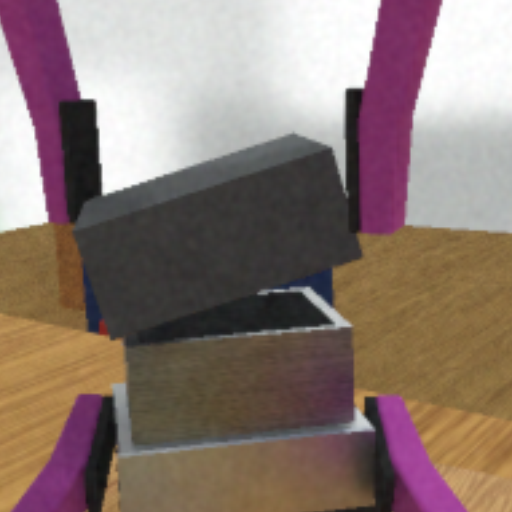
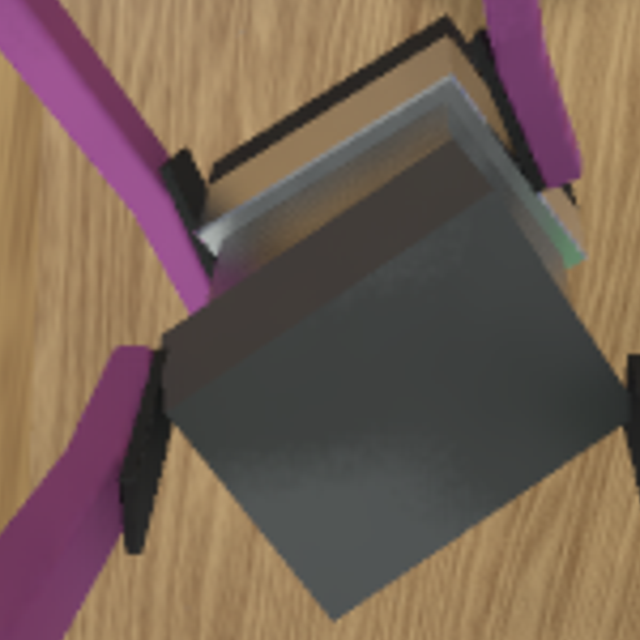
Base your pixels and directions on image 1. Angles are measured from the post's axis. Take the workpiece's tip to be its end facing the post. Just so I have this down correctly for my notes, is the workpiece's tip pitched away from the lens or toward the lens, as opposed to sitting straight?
Away
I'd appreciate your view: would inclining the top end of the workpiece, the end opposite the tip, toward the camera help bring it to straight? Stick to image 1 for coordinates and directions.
No
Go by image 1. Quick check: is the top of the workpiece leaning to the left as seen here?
Yes.
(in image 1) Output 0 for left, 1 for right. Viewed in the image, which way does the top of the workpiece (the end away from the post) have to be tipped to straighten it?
1
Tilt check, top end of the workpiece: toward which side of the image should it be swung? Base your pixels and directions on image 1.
Right
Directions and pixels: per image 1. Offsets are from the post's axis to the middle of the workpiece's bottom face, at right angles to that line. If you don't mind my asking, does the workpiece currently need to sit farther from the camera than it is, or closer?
farther
